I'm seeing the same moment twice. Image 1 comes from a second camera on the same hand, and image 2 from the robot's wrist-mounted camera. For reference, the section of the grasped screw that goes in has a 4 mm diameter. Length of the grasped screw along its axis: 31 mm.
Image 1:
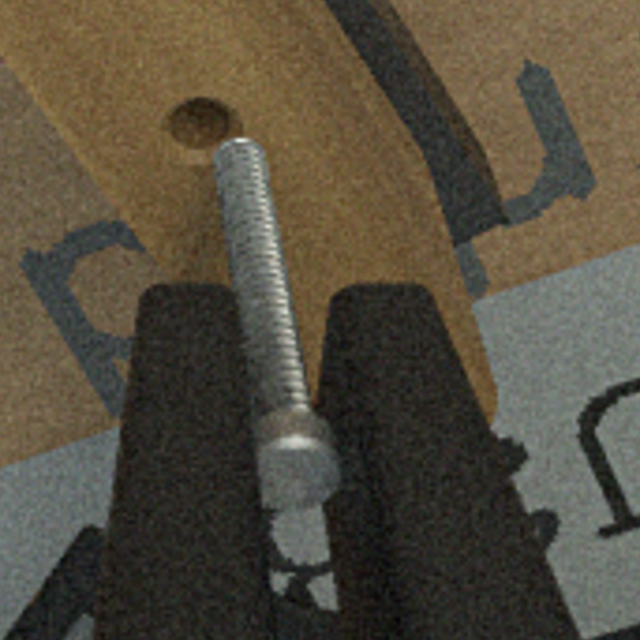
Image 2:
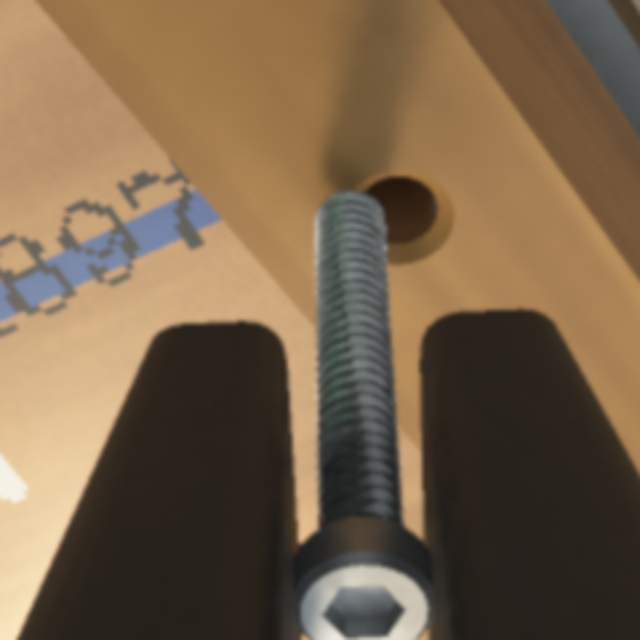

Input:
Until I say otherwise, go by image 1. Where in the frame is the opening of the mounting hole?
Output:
[200, 131]
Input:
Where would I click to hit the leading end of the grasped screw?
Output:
[238, 157]
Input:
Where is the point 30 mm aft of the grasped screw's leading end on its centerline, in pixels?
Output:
[290, 461]
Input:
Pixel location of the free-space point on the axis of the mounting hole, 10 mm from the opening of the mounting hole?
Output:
[213, 216]
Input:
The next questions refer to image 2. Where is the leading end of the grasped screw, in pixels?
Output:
[349, 218]
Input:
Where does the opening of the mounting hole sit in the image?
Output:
[398, 218]
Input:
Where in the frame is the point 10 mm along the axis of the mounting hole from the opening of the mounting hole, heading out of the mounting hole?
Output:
[406, 321]
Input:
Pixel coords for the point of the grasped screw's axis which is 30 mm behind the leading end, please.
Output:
[363, 589]
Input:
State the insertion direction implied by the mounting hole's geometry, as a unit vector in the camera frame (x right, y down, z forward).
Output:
[0.00, -0.60, 0.80]
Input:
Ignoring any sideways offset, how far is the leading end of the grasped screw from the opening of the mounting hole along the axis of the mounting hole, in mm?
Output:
1.6 mm
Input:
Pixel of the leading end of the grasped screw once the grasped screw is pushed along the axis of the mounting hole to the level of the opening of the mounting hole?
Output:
[348, 203]
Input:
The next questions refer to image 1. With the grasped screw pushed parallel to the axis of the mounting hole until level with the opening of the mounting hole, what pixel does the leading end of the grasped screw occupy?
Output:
[236, 143]
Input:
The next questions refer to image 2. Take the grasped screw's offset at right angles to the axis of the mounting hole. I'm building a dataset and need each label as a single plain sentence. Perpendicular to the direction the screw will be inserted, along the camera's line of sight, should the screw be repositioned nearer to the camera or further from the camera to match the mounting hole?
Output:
It should be repositioned further from the camera.
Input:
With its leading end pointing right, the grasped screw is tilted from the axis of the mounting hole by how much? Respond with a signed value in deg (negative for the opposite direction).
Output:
0
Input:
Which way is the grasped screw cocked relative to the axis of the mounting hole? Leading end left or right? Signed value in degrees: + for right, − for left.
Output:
0
